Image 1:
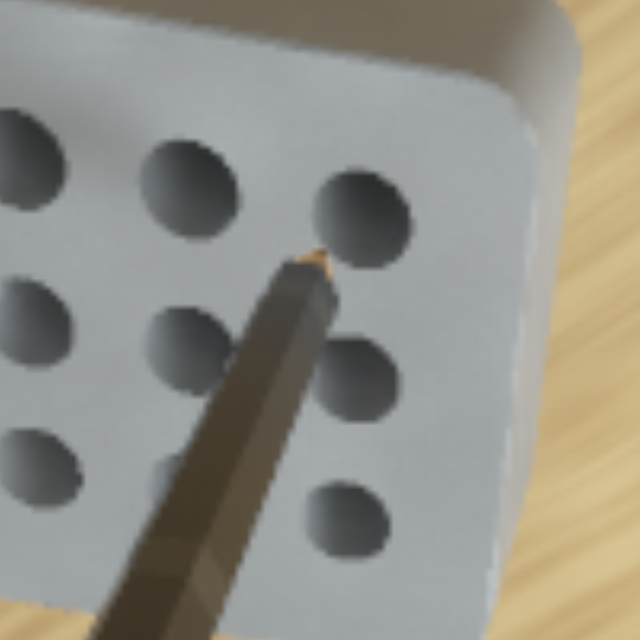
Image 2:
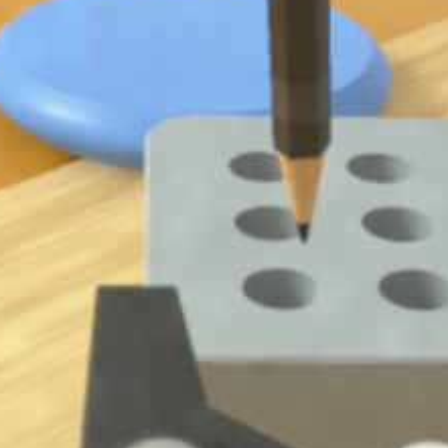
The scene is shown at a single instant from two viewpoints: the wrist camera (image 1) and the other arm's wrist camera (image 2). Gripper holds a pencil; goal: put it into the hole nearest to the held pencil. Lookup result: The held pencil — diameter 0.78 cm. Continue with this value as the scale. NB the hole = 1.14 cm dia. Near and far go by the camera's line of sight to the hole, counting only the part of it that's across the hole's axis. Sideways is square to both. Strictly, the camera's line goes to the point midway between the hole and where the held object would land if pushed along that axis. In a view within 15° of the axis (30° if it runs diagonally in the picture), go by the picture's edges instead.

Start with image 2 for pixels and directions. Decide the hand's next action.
Swing the pencil's rear end 5° to the right and 7° further from the camera, pivoting on its leading end. Shift the pencil 3 mm to the left and 2 mm nearer to the camera. Then push it straight in.
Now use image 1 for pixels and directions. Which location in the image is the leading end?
(322, 251)
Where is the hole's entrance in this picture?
(361, 220)
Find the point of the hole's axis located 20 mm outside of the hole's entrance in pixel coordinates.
(321, 290)
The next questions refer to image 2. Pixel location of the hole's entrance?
(281, 288)
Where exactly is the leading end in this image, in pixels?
(304, 241)
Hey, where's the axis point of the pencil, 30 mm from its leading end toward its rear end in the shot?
(299, 48)
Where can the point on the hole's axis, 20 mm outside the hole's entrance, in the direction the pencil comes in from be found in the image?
(290, 160)
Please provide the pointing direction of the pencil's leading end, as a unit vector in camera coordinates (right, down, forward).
[0.05, 0.77, 0.63]
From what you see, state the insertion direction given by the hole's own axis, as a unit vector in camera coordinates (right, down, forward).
[-0.04, 0.84, 0.55]
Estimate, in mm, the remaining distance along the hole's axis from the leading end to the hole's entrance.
7 mm
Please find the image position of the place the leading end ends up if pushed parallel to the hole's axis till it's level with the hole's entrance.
(301, 283)
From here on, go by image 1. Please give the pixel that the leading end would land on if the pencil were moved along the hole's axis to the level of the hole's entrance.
(335, 229)
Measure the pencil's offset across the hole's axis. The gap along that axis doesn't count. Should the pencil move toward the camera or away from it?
toward
